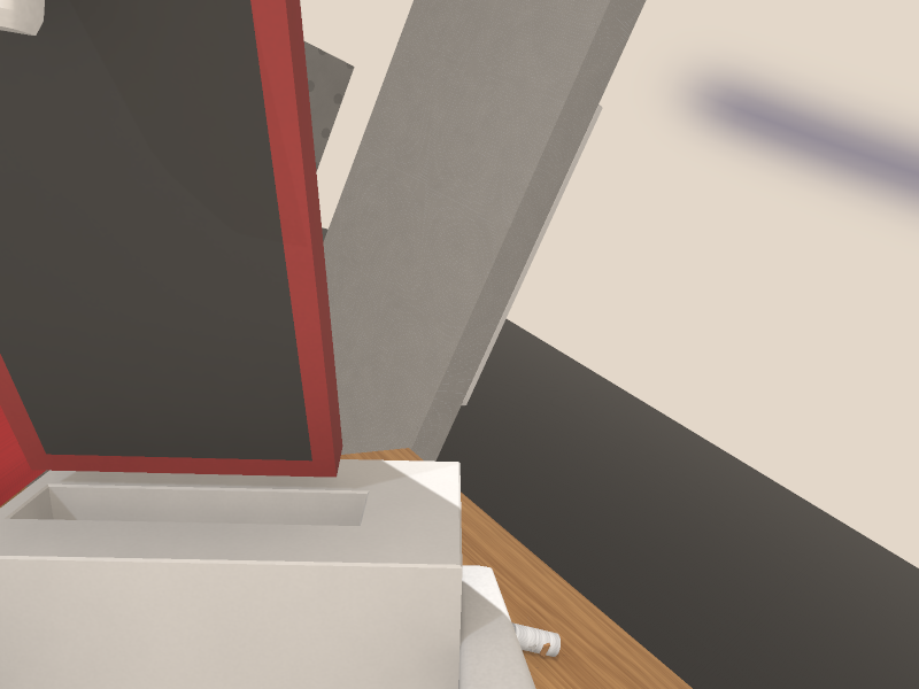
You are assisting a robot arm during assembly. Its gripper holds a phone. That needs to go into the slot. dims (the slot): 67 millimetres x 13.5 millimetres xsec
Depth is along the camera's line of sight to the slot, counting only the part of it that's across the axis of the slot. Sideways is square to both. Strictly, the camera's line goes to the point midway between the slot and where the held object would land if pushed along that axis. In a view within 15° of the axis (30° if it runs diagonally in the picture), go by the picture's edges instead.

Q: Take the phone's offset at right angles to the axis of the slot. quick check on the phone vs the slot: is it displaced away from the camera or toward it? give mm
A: away from the camera, 10 mm
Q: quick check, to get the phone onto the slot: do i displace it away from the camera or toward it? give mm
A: toward the camera, 10 mm
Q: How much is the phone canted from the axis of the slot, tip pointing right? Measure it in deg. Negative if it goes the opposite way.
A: 8
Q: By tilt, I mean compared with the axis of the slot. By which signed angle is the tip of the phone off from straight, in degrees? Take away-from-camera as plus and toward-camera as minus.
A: +19°
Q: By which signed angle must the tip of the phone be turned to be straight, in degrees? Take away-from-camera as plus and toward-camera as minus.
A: -19°
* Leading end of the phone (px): (191, 458)
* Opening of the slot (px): (196, 504)
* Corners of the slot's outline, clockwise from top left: (7, 517), (48, 484), (367, 491), (358, 524)
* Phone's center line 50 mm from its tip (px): (132, 248)
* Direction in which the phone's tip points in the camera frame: [-0.03, 0.81, 0.59]
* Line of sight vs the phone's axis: 47°
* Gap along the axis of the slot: 0.6 cm
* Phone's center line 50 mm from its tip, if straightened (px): (172, 220)
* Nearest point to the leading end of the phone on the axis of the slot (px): (194, 477)
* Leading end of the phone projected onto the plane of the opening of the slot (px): (193, 483)
